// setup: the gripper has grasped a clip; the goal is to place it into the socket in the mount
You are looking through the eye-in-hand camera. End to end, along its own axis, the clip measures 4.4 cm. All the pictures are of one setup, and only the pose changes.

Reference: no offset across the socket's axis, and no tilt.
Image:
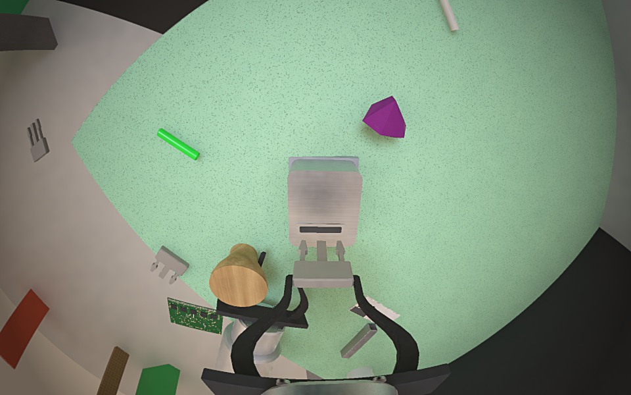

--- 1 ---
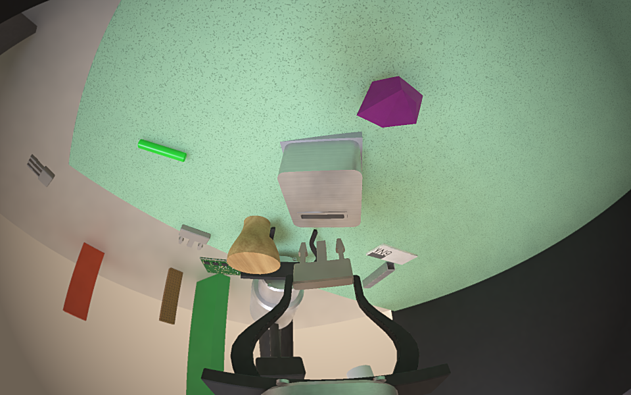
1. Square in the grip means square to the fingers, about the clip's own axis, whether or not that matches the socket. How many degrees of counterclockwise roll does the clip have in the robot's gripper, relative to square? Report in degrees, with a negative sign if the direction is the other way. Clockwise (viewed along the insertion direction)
+9

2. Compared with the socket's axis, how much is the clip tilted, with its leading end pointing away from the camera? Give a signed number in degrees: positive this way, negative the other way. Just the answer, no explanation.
+27

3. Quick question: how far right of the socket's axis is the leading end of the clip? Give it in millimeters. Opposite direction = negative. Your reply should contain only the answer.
+0.5

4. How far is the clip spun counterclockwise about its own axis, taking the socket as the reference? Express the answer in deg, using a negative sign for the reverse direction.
+1
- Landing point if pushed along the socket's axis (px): (322, 218)

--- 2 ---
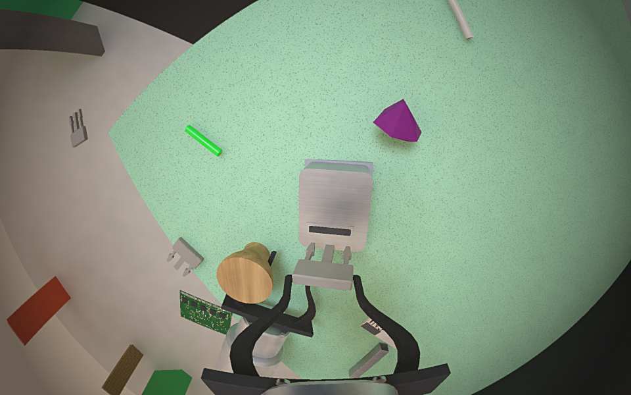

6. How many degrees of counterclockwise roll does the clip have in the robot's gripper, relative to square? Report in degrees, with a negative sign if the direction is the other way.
0

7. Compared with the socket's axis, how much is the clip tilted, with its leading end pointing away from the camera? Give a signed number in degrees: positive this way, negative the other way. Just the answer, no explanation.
-1

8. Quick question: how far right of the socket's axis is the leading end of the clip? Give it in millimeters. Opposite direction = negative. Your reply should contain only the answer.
+3.1

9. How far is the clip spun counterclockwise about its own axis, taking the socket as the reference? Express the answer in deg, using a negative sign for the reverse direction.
0
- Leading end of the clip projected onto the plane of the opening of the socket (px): (332, 236)

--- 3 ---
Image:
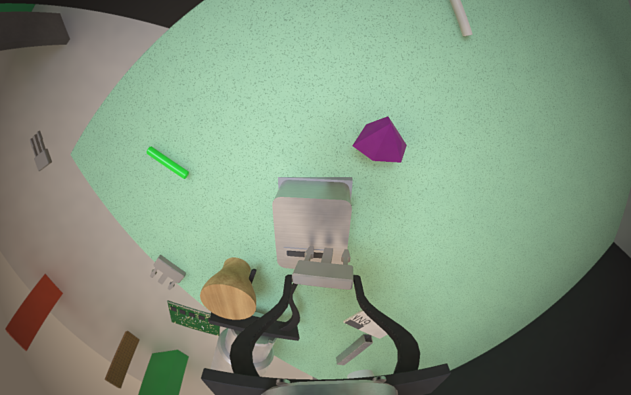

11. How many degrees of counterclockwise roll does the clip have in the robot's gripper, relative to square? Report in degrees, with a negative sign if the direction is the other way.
-1

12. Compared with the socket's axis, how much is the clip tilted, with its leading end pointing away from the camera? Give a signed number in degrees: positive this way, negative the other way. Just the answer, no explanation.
+12

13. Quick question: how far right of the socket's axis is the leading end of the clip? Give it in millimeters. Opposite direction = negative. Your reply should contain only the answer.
+15.7

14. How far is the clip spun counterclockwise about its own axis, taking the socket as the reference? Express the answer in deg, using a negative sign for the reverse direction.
0
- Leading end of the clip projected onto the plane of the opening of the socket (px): (328, 247)

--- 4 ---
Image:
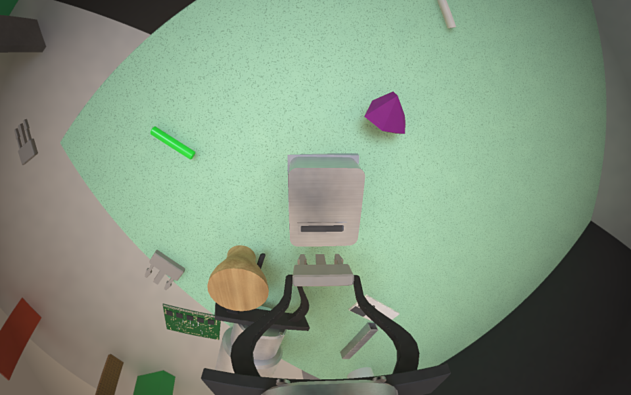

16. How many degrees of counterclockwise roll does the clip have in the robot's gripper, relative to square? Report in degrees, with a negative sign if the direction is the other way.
+1

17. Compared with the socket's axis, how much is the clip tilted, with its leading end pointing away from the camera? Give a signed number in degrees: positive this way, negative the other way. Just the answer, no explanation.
+19

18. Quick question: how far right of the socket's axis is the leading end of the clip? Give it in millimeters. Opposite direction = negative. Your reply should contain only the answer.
-5.0

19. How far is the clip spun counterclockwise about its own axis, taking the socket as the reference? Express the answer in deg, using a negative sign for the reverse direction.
0
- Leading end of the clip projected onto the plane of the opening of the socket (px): (318, 244)
